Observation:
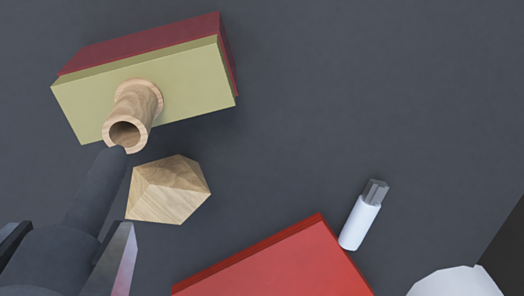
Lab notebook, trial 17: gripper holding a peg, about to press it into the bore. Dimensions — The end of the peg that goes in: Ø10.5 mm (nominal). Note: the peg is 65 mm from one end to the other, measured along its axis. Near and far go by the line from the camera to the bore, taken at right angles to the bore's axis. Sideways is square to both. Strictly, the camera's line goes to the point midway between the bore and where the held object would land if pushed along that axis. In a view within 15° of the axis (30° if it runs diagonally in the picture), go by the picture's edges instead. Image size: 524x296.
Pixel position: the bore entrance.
(124, 134)

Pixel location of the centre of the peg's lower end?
(119, 149)

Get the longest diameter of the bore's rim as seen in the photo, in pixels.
32

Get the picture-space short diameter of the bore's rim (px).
27

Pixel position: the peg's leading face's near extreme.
(120, 145)

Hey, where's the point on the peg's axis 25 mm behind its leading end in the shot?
(95, 198)

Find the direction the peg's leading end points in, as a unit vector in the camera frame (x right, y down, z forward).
[0.01, -0.58, 0.82]

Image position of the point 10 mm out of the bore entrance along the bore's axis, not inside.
(119, 148)

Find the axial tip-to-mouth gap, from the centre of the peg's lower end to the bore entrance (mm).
11.9

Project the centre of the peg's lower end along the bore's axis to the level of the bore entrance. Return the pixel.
(125, 133)

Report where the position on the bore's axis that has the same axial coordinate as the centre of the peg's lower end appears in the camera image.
(118, 150)

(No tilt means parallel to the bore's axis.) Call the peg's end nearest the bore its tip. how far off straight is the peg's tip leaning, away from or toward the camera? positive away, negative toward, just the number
-7°
